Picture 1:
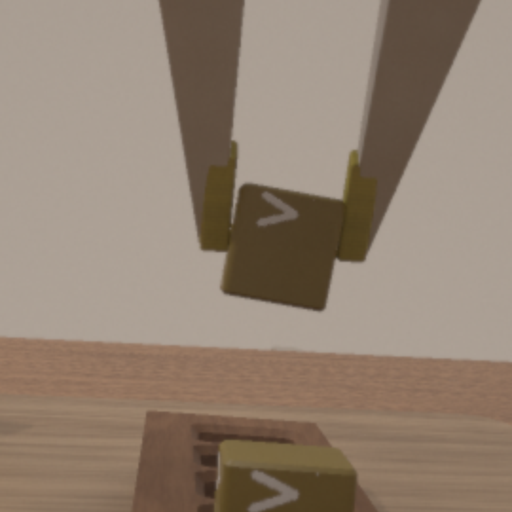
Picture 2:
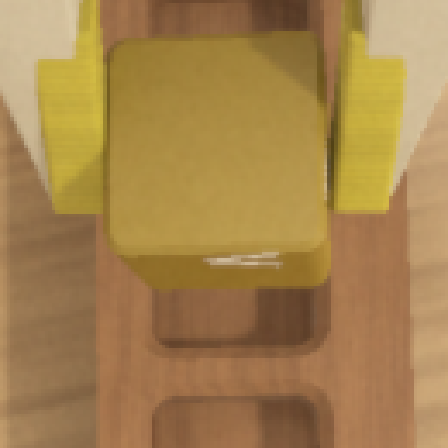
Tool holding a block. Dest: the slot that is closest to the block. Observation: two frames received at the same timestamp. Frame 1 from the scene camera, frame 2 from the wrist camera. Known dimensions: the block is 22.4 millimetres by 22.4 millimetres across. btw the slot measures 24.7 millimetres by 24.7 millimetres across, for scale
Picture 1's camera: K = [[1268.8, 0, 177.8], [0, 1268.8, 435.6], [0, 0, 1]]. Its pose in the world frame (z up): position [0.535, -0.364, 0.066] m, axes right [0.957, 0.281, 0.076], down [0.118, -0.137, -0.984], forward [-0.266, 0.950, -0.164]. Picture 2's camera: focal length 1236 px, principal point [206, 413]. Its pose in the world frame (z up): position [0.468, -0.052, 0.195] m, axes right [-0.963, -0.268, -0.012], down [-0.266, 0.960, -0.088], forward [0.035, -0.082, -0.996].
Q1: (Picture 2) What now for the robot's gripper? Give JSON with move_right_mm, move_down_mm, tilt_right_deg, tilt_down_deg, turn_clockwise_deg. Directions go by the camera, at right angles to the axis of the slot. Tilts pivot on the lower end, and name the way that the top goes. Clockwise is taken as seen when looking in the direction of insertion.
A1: {"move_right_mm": 0.0, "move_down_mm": 0.4, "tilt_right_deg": 6, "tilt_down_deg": -2, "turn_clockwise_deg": -1}
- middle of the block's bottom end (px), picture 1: [270, 301]
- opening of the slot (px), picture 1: [256, 458]
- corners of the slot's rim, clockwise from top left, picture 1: [200, 445], [305, 453], [317, 473], [202, 465]
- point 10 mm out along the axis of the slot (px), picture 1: [260, 414]
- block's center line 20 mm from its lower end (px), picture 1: [287, 210]
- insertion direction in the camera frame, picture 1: [-0.08, 0.98, 0.16]
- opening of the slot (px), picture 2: [232, 262]
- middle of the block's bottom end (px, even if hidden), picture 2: [234, 196]
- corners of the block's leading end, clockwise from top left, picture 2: [148, 113], [321, 107], [323, 281], [148, 284]
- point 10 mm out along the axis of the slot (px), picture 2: [232, 246]
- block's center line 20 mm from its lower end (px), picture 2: [217, 151]
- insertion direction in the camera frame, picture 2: [0.01, 0.09, 1.00]
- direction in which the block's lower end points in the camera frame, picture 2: [0.11, 0.06, 0.99]
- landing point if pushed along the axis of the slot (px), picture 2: [232, 259]
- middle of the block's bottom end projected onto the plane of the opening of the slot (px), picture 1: [256, 459]
